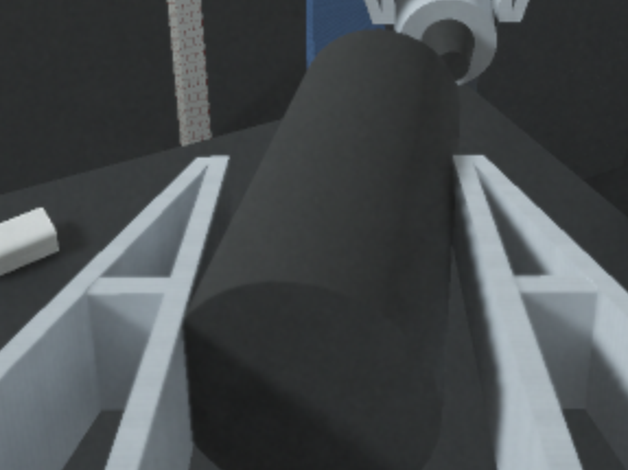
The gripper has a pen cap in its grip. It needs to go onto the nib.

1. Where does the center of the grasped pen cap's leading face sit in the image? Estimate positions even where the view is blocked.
x=380, y=101
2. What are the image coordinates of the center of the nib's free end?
x=451, y=66
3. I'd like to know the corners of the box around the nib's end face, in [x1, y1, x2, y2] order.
[434, 51, 469, 81]
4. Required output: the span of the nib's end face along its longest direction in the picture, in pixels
35
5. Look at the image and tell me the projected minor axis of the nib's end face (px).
30
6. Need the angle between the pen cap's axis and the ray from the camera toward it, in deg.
28
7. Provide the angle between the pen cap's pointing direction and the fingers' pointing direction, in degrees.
10
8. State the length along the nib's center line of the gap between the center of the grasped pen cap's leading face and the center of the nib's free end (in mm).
8.5
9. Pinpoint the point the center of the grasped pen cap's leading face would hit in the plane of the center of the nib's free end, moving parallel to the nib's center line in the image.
x=379, y=69
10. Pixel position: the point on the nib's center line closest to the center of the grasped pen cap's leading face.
x=457, y=99
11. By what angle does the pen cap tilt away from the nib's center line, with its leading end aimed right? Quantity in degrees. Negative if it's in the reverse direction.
7
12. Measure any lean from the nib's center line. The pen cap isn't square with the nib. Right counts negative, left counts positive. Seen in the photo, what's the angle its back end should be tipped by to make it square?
-7°
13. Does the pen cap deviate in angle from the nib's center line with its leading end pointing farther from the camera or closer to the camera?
Farther
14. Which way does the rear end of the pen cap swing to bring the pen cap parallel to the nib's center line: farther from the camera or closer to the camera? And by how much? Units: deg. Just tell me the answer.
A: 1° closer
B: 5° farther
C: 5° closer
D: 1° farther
B
